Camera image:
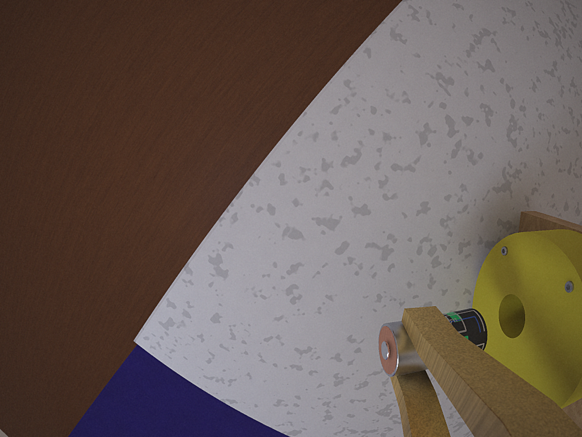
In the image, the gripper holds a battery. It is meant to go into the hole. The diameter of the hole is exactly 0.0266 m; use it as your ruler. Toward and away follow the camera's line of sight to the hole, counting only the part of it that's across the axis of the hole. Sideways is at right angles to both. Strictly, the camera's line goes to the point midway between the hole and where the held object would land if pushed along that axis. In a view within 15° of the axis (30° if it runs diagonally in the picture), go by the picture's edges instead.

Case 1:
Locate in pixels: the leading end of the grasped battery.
[472, 332]
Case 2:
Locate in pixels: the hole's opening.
[511, 316]
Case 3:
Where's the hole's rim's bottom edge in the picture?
[513, 338]
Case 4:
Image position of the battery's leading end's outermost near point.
[487, 329]
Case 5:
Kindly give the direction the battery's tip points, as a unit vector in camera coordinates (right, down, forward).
[1.00, -0.04, 0.05]
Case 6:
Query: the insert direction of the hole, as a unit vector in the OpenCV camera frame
[1.00, -0.02, -0.03]
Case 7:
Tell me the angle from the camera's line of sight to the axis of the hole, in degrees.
51
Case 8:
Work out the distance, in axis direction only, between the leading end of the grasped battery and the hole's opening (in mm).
34.7
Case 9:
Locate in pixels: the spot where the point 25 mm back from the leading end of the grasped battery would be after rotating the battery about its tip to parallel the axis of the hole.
[431, 339]
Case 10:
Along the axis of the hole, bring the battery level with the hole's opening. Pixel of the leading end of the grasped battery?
[520, 321]
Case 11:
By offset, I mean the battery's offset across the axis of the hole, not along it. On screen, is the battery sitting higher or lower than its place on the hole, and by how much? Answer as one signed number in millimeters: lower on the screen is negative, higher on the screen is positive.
-4.5 mm
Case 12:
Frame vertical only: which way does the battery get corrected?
Toward the top
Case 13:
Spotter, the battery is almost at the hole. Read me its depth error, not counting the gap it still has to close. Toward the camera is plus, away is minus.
+8.2 mm
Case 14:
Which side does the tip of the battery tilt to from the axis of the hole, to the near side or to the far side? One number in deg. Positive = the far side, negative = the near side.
4
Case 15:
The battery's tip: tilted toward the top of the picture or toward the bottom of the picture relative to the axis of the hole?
Up
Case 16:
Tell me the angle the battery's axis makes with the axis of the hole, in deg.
5
